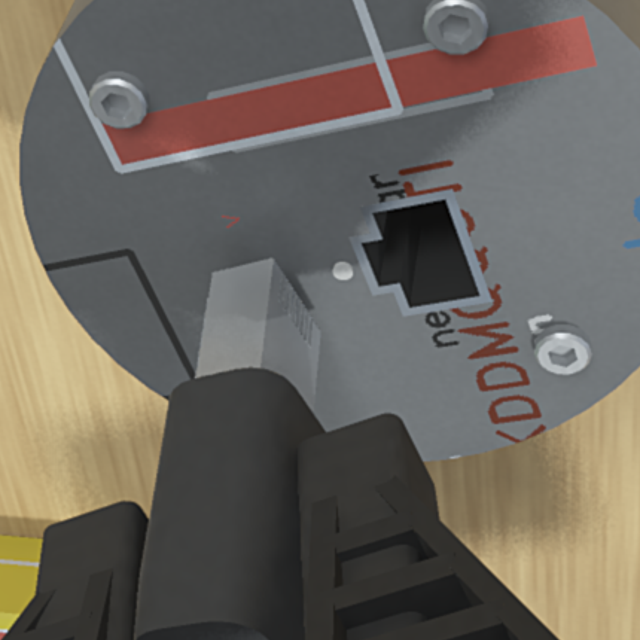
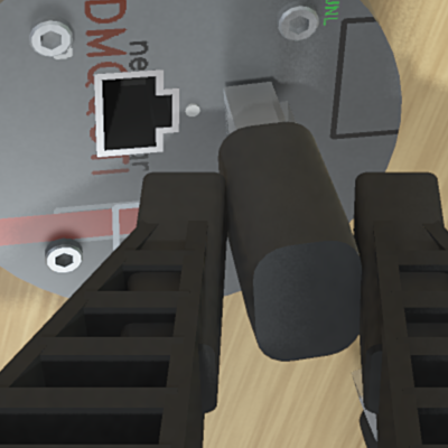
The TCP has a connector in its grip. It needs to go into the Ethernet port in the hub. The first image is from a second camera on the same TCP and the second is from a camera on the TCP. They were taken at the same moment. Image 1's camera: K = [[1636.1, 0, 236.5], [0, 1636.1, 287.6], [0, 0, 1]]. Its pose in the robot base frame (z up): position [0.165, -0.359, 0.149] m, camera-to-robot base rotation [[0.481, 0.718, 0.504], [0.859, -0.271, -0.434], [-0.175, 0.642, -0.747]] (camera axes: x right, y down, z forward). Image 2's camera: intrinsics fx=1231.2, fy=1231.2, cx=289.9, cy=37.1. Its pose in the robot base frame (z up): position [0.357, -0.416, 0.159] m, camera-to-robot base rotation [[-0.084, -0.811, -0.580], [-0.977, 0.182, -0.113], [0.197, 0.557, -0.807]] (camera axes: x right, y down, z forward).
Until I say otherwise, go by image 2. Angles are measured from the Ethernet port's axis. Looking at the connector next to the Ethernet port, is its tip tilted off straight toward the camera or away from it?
Its tip is tilted off away from the camera.
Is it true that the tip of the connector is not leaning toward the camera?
Yes
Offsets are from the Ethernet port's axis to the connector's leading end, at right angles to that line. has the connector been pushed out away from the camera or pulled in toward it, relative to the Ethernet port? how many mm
pushed out away from the camera, 3.1 mm
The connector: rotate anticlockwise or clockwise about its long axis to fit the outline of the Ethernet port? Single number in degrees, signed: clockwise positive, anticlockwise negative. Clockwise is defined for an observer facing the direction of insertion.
4
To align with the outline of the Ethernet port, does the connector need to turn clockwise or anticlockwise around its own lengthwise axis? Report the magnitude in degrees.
clockwise, 4 deg
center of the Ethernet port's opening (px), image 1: [427, 254]
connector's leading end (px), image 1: [267, 300]
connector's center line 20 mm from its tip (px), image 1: [247, 464]
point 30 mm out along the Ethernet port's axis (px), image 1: [395, 478]
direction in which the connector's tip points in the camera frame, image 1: [0.10, -0.75, 0.66]
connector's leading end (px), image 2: [249, 120]
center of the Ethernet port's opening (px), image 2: [129, 113]
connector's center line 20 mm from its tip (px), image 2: [274, 198]
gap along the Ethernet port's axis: 3.2 mm
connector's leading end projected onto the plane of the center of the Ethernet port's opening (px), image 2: [245, 106]
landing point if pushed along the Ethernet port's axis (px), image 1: [272, 280]
